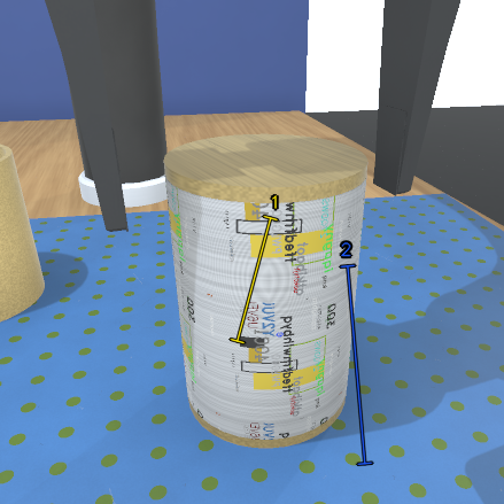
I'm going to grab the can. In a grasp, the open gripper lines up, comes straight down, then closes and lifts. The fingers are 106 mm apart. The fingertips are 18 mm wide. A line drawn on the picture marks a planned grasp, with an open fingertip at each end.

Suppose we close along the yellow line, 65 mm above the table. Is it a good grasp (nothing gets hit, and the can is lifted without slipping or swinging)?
Yes.
